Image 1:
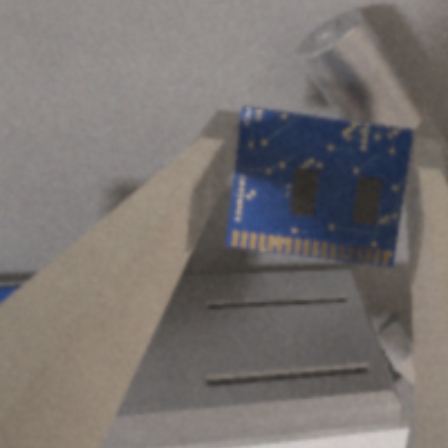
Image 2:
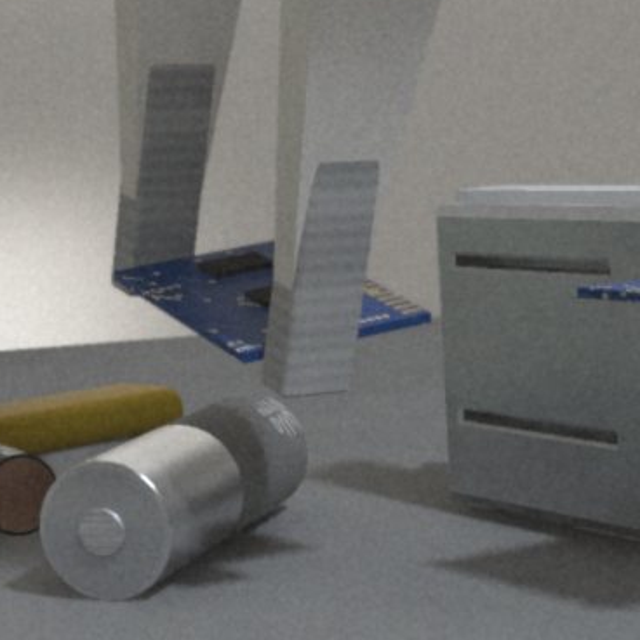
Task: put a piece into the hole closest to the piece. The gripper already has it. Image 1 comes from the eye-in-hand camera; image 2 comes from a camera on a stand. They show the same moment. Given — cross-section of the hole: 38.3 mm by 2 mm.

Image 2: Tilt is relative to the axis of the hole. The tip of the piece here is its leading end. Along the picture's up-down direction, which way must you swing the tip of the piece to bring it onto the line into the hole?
Downward
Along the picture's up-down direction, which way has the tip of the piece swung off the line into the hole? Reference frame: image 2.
Upward
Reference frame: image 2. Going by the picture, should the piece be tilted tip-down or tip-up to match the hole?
tip-down
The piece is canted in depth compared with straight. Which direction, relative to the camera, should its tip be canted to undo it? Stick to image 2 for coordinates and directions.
Away from the camera
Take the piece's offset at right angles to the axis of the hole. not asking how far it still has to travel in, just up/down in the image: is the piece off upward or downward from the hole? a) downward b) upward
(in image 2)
b
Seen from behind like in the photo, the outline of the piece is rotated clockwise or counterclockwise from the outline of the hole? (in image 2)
clockwise
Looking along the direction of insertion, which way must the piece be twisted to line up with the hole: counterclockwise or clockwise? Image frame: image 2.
counterclockwise
